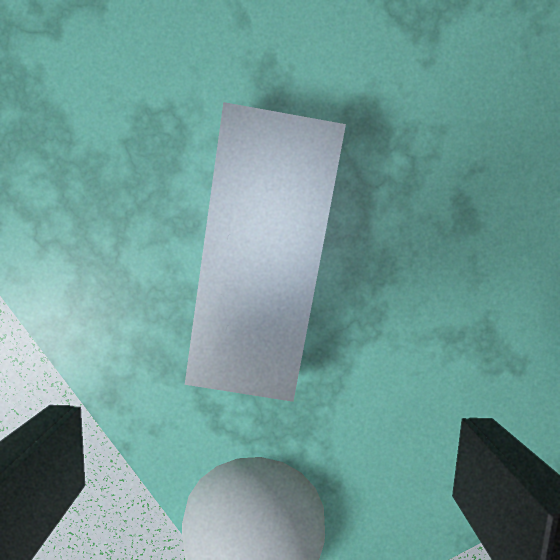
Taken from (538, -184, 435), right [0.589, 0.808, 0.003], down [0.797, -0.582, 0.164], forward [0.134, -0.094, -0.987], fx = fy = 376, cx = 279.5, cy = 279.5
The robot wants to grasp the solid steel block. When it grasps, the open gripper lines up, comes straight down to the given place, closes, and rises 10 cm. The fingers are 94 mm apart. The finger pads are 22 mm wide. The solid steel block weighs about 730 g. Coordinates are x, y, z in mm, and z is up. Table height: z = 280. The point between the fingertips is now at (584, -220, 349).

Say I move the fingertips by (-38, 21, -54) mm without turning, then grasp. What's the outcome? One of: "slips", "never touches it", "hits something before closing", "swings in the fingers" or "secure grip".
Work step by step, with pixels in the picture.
Open fingertips: (133, 253) and (384, 262)
Their height above the table: 15 mm
Way in: clear.
The fingers overlap it by 7 mm from their tips.
Width at the pads: 44 mm
Once gripped, the pads press on it about 5° from head-on.
Weight: about 730 g
Center of mass: (262, 258), 1 mm horizontally from the middle of where it's gripped
The pads can hold that.
Answer: secure grip
